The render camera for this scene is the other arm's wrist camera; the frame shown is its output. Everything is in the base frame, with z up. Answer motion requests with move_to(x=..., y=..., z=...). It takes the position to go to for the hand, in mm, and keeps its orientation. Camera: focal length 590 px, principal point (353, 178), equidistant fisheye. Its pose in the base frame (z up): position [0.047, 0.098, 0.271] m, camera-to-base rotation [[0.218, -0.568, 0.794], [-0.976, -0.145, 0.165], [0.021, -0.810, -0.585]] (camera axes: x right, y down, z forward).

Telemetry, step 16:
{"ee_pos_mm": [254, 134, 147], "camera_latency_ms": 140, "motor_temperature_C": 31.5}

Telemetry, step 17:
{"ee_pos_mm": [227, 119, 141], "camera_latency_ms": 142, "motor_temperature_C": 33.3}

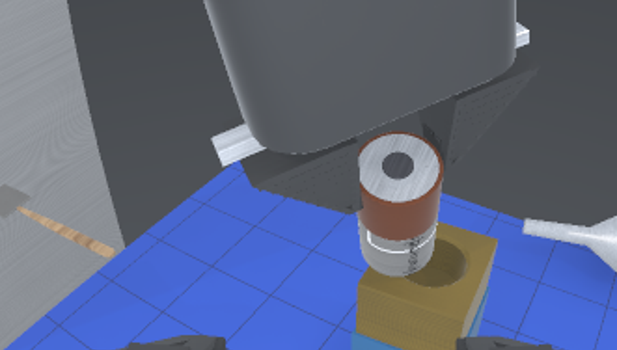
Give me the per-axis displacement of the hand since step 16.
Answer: [-27, -15, -6]
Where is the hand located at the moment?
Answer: [227, 119, 141]
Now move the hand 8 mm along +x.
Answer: move_to(x=235, y=119, z=141)
